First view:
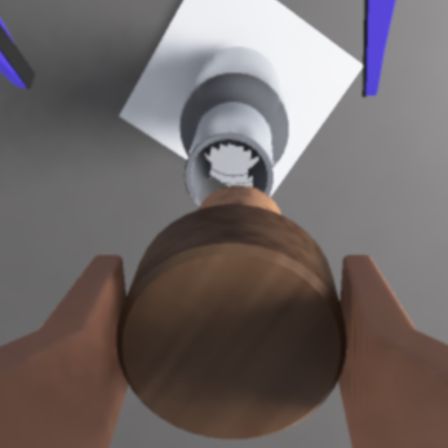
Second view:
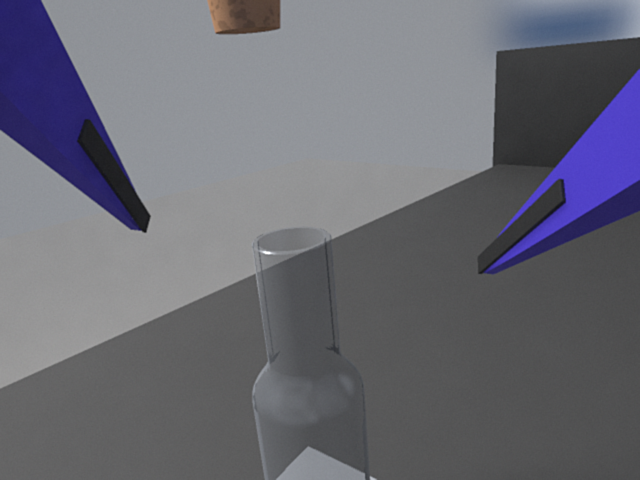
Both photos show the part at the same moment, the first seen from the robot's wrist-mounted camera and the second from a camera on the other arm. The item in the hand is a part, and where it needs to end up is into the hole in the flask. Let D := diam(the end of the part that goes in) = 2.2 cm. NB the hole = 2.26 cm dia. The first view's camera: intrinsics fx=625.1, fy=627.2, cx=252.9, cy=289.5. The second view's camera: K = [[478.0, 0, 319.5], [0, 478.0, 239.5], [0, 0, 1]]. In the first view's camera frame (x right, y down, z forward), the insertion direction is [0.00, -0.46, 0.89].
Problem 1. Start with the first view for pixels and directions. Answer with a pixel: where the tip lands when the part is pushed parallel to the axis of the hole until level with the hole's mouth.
(243, 145)
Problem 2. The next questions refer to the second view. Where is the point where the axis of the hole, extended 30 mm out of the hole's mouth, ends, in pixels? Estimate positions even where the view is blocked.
(281, 147)
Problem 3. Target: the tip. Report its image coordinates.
(248, 30)
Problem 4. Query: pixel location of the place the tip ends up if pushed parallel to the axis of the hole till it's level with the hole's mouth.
(275, 249)
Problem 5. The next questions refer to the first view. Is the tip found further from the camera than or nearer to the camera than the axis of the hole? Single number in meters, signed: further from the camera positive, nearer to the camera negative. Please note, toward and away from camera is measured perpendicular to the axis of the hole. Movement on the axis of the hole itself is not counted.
-0.010
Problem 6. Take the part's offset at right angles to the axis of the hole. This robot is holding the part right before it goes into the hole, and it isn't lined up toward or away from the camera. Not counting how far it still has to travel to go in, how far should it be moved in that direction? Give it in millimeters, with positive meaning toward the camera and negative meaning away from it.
-10 mm
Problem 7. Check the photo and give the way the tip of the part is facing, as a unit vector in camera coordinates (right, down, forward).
[0.00, -0.46, 0.89]
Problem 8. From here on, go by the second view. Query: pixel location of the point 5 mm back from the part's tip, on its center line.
(245, 10)
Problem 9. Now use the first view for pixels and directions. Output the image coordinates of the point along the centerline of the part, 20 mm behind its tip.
(236, 273)
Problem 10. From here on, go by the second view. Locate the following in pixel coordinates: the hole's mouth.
(291, 238)
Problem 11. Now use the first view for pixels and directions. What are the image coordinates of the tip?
(238, 228)
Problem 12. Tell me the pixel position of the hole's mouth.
(229, 178)
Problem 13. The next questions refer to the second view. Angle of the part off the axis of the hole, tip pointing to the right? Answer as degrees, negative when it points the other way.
0
